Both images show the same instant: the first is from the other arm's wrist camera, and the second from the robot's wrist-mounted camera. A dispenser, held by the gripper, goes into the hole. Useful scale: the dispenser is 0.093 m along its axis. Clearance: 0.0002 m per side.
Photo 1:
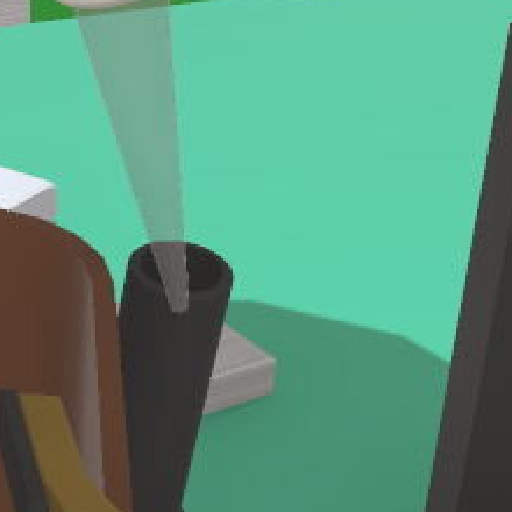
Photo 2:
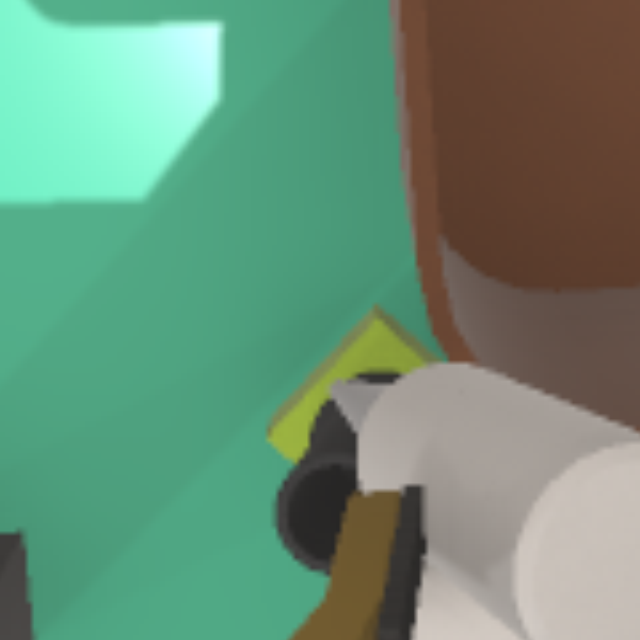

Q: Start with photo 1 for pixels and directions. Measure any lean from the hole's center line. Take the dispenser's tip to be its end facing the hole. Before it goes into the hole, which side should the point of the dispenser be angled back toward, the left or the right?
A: It should be angled back toward the left.
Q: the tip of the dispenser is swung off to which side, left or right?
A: right
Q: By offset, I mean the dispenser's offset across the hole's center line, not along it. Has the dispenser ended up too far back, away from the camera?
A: No
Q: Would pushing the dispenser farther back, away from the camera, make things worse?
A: No
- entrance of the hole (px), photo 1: [181, 267]
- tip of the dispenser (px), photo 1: [180, 307]
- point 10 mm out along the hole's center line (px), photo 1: [194, 204]
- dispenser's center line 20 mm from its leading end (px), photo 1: [154, 171]
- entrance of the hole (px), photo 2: [337, 514]
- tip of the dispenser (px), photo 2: [338, 389]
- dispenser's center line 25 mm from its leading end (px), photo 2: [392, 421]
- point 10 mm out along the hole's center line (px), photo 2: [326, 533]
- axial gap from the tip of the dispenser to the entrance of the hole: 3.4 mm
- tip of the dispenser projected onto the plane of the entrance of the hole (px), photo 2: [342, 385]
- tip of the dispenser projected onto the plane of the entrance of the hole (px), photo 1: [175, 329]
